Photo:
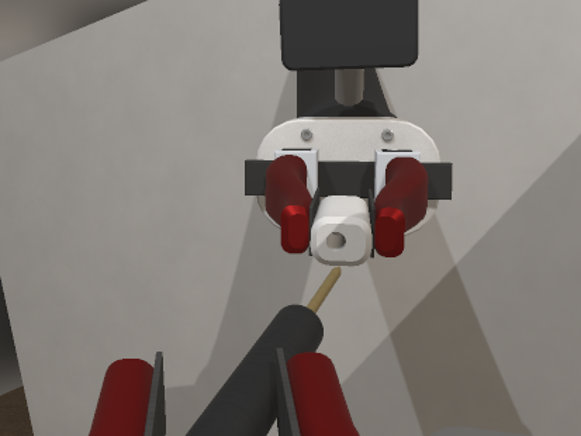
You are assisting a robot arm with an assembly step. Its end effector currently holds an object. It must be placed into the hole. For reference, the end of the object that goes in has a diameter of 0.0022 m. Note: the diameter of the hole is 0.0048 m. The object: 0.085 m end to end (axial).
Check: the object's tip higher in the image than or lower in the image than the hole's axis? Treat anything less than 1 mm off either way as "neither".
lower
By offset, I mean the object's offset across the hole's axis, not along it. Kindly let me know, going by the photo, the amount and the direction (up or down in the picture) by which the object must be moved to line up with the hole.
Up, 2.5 mm
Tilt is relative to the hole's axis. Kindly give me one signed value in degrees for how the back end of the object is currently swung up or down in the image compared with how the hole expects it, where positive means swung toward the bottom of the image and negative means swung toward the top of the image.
+9°
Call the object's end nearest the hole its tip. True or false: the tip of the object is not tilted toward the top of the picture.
False
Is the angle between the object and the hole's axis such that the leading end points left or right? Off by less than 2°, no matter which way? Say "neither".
right
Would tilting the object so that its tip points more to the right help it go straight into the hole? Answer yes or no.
no
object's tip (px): (339, 266)
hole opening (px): (335, 241)
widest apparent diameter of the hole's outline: 20 px
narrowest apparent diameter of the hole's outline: 19 px
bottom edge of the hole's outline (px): (335, 251)
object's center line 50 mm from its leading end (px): (266, 376)
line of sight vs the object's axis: 25°
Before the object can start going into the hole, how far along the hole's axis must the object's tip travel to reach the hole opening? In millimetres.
Unclear from nearly end-on: roughly 2 to 22 mm. A look from the side would settle it.
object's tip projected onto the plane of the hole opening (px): (341, 251)
